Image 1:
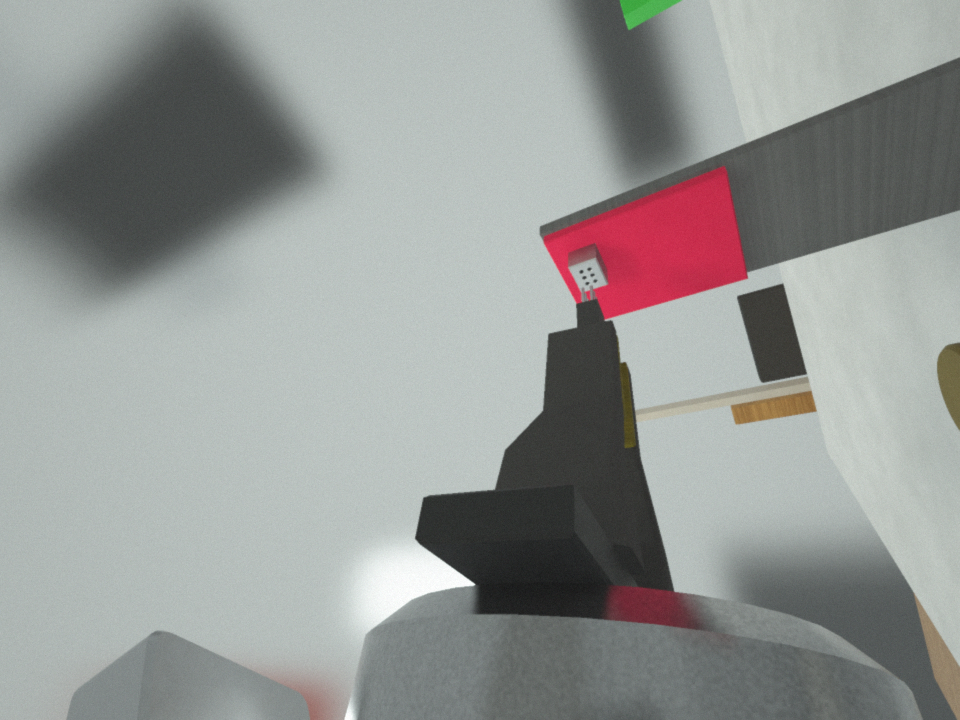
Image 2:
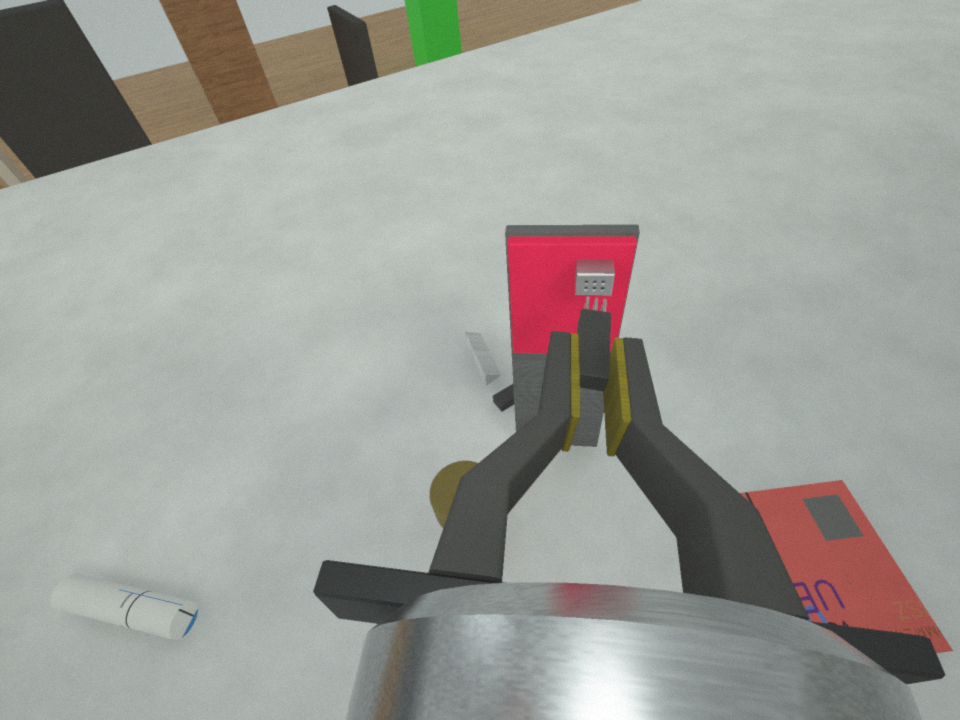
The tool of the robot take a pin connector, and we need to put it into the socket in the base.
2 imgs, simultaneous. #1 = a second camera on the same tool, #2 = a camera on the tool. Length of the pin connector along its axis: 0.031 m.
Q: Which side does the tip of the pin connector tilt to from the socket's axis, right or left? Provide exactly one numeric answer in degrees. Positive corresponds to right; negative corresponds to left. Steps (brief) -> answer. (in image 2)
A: Tip at [595, 301]
30 mm back along its center line: [589, 378]
If it were straight, that would be at [599, 380]
The difference has a component of 9.9 px left
At about 3.92 px/mm, that's 9.9 / 3.92 = 2.5 mm
Its tail end leans asin(2.5 / 30) = 5° that way, so its tip points right
=> 5

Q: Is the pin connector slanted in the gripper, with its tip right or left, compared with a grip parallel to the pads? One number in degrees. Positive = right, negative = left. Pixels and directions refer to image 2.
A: 5

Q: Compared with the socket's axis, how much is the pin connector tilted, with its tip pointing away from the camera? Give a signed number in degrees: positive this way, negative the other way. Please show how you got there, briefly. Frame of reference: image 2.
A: Tip at [595, 301]
30 mm back along its center line: [589, 378]
If it were straight, that would be at [599, 380]
The difference has a component of 1.5 px closer to the camera
At about 2.35 px/mm, that's 1.5 / 2.35 = 0.6 mm
Its tail end leans asin(0.6 / 30) = 1° that way, so its tip points farther from the camera
=> 1

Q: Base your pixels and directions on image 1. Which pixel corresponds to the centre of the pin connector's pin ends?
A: [589, 293]

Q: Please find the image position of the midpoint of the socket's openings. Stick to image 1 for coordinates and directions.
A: [588, 276]

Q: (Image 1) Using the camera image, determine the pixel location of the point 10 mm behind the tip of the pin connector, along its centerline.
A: [591, 318]

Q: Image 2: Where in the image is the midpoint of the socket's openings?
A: [594, 285]

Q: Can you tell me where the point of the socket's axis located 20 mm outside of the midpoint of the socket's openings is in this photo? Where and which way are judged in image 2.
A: [597, 331]

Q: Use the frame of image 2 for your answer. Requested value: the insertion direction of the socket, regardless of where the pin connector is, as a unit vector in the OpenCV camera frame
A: [0.12, -0.76, 0.64]

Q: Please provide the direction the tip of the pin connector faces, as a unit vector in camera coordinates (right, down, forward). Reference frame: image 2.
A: [0.20, -0.75, 0.63]

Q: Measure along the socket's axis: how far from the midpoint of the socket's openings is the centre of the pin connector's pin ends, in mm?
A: 7.6 mm

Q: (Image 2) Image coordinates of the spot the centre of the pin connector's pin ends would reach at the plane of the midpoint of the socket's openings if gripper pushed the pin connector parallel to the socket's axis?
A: [594, 285]

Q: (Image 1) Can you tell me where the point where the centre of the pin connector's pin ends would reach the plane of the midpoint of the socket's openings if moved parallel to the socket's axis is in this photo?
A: [588, 276]

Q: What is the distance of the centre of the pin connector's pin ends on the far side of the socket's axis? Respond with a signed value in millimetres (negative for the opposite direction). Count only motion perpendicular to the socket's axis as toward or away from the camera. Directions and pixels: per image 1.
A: 0.0
